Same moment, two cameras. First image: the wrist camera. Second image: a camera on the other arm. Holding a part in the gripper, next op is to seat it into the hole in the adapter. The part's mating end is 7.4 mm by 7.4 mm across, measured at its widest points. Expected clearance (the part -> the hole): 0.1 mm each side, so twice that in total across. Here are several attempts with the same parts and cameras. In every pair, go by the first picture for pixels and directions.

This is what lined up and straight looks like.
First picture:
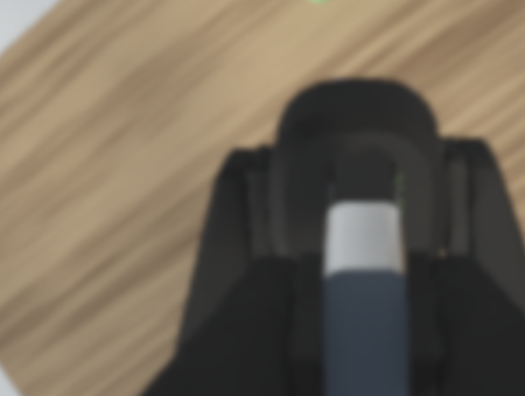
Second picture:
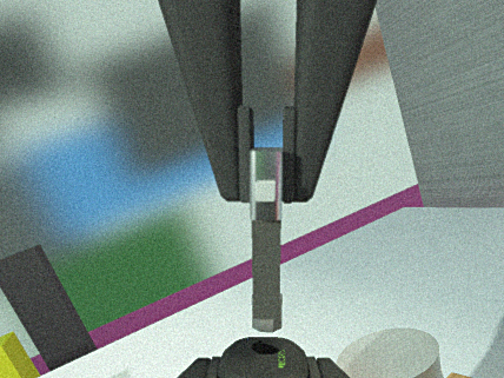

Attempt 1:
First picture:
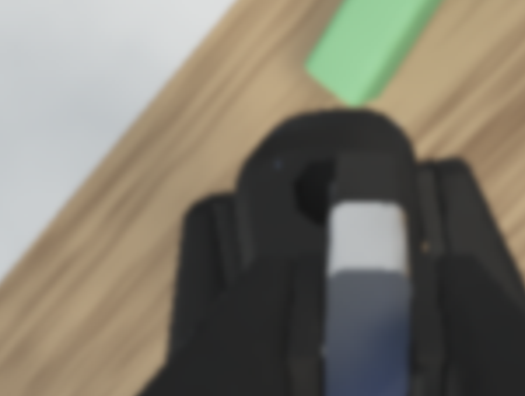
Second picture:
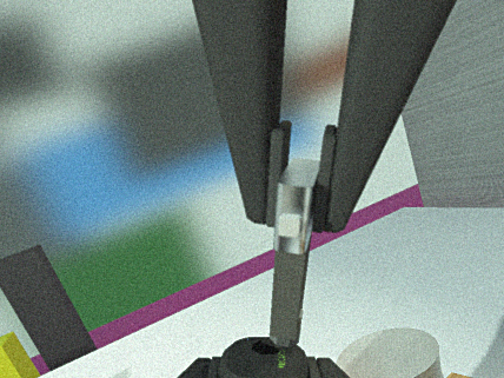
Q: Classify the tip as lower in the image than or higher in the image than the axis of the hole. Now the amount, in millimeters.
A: Higher, 0.4 mm
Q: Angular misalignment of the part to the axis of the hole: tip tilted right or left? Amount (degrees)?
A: Left, 5°
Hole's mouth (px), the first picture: (327, 192)
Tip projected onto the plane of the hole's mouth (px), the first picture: (365, 189)
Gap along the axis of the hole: 2.7 mm

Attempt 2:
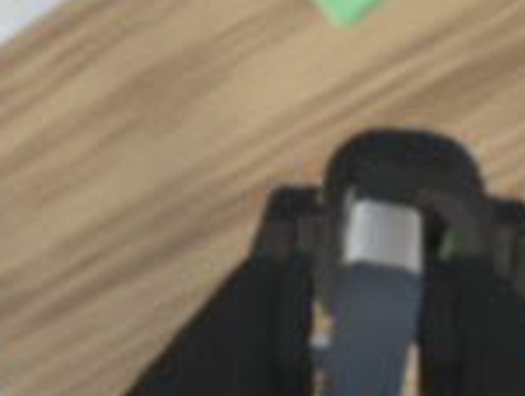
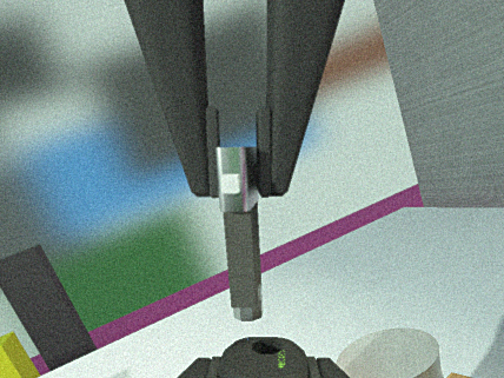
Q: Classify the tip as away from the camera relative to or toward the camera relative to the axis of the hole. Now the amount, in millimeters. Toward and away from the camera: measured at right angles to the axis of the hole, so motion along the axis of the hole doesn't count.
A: Toward, 6.2 mm
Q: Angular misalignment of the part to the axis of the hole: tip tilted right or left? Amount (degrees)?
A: Right, 3°
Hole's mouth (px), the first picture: (414, 232)
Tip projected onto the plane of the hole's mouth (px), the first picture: (377, 186)
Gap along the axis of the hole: 6.1 mm

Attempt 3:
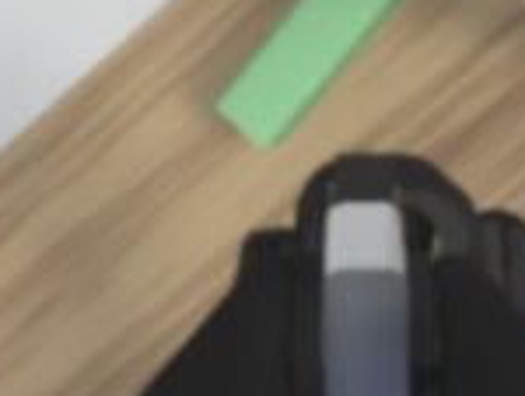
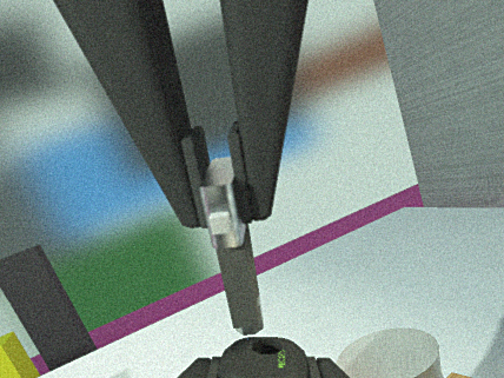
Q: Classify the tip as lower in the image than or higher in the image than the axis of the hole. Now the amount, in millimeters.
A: Higher, 5.6 mm
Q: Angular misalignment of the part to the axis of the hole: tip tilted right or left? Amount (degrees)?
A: Right, 7°
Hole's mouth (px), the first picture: (401, 237)
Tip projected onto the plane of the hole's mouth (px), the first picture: (361, 190)
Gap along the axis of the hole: 2.7 mm

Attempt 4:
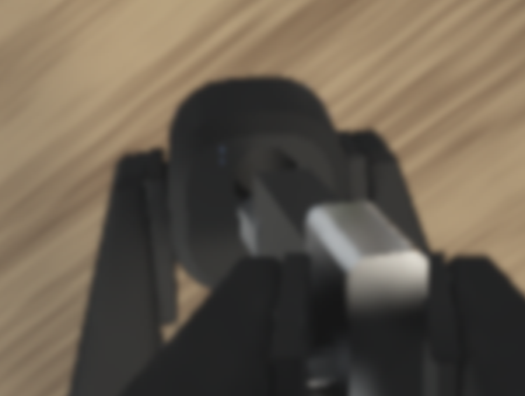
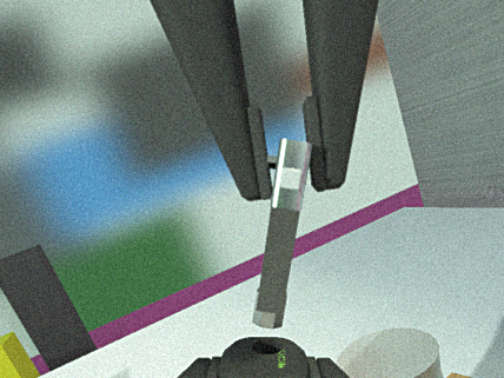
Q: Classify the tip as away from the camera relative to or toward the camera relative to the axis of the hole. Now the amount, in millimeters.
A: Away, 1.4 mm
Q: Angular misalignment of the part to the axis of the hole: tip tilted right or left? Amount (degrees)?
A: Left, 9°
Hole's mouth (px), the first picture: (266, 178)
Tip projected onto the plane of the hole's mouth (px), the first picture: (267, 190)
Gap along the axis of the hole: 7.4 mm

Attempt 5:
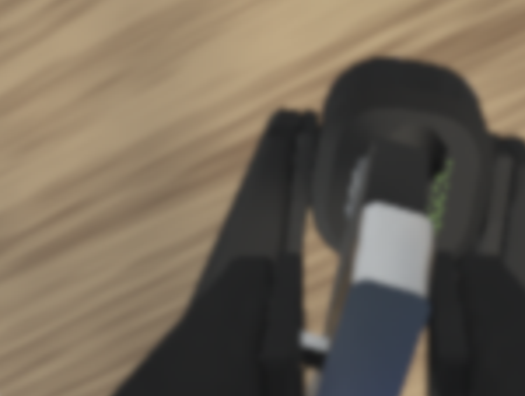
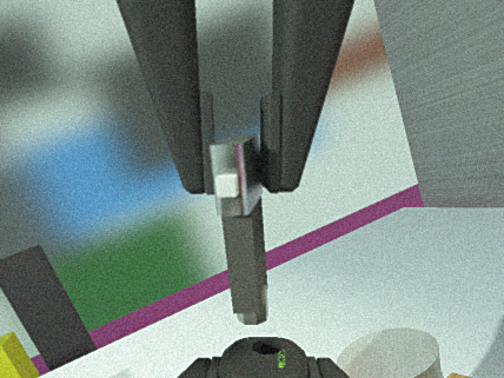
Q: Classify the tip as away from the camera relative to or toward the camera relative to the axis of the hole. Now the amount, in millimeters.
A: Toward, 0.5 mm
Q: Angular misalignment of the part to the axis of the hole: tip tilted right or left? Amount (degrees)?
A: Right, 5°
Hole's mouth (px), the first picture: (414, 155)
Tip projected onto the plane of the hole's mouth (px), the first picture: (385, 154)
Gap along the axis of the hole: 8.3 mm
